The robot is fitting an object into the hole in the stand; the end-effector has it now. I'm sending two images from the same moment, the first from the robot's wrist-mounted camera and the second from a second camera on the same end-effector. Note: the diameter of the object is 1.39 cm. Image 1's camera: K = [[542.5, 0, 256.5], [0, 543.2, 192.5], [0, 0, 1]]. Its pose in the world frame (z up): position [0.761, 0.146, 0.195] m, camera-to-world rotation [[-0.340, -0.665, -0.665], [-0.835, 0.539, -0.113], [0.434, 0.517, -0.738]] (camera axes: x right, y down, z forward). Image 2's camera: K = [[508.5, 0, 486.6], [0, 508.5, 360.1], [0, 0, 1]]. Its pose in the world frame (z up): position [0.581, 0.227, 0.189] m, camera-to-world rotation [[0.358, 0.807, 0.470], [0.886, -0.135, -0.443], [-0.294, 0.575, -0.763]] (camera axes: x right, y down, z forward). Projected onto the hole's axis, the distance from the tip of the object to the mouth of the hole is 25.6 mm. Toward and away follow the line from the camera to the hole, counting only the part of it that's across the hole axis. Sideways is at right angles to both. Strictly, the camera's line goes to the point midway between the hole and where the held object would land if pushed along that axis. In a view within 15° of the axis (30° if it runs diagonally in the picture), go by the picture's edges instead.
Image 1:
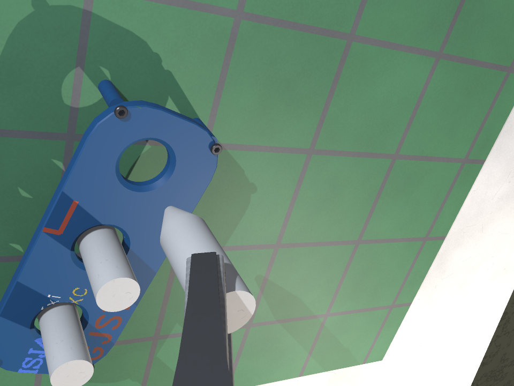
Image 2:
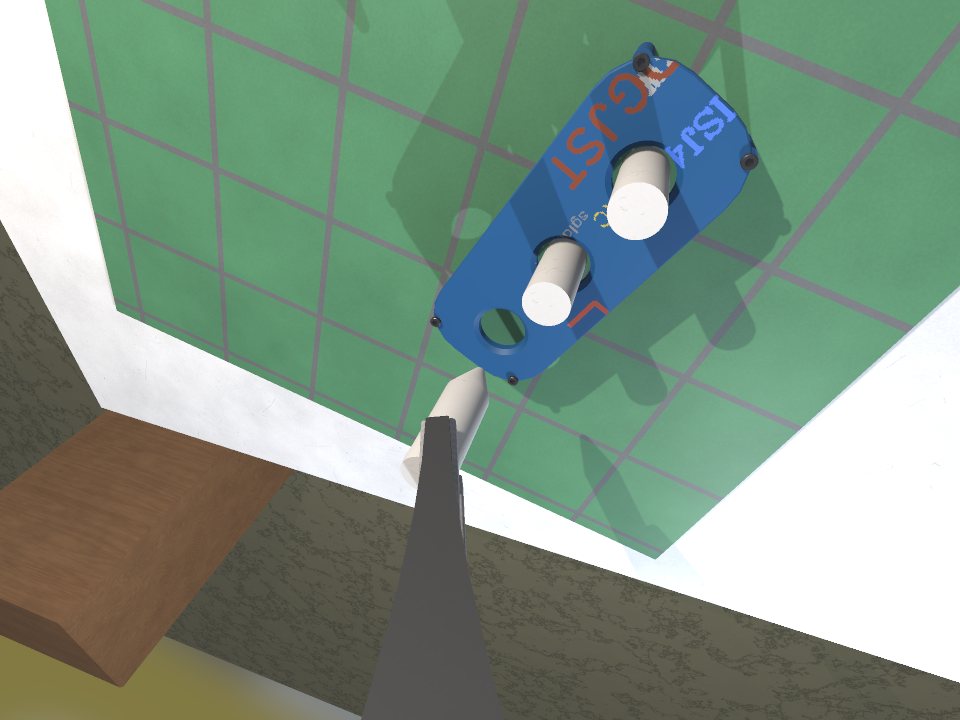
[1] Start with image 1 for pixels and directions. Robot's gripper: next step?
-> It's lined up and straight, so slide it straight in.
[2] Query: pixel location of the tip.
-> (170, 210)
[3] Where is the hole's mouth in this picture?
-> (146, 165)
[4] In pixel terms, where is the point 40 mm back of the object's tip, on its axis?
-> (221, 300)
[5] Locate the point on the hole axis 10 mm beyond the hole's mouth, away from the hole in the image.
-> (155, 180)
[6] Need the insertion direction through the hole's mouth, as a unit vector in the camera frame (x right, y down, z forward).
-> [-0.43, -0.52, 0.74]
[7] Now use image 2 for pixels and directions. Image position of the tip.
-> (479, 371)
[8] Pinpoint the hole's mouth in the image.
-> (500, 331)
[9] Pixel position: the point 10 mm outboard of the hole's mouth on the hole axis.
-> (492, 347)
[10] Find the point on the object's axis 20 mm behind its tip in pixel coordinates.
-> (458, 412)
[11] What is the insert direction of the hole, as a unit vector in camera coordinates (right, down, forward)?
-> [0.29, -0.58, 0.76]
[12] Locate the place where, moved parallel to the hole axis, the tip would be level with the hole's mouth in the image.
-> (501, 329)
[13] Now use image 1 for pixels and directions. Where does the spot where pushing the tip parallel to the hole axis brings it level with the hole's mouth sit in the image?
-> (145, 169)
